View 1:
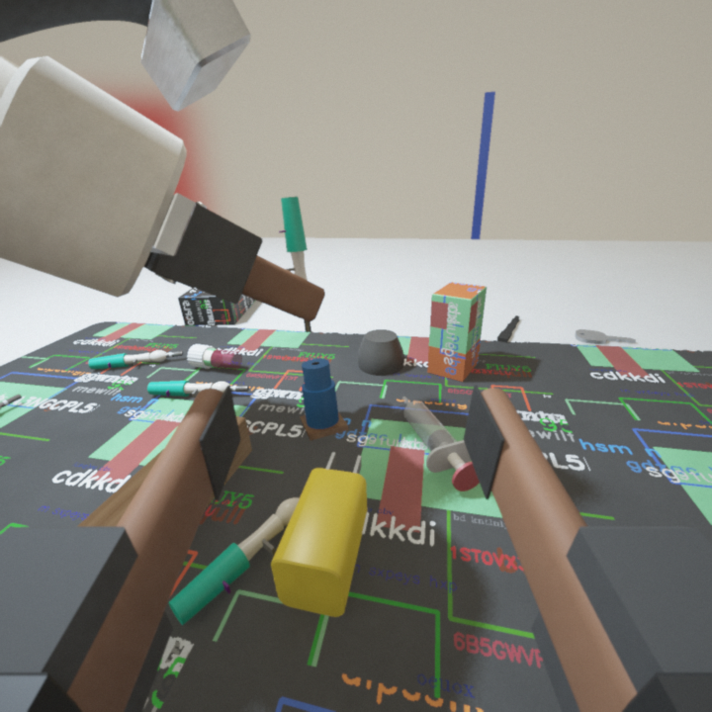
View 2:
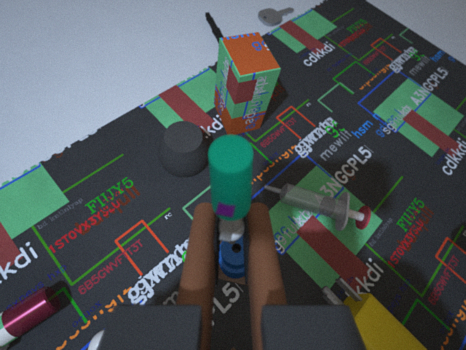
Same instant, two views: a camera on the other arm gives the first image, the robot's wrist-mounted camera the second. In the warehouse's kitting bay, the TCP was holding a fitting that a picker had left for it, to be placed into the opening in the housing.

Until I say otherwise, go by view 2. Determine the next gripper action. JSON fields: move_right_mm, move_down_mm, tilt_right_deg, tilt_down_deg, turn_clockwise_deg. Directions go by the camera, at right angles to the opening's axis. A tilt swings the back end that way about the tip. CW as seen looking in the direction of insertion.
{"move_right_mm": 2.5, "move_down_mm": -0.7, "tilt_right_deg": 0, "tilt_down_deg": -1, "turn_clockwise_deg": 0}
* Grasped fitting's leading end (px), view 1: (308, 331)
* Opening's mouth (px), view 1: (315, 363)
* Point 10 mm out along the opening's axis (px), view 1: (313, 347)
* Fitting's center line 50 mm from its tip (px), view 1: (296, 243)
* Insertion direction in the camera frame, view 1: [0.09, 0.94, 0.33]
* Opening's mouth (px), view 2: (236, 248)
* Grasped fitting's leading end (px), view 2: (231, 239)
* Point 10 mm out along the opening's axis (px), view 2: (236, 243)
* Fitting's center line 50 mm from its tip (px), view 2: (231, 196)
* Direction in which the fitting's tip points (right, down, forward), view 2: [0.00, 0.46, 0.89]
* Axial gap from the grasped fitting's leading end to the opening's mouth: 20 mm
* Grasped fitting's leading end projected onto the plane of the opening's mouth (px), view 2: (231, 249)
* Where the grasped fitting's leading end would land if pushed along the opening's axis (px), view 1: (312, 362)
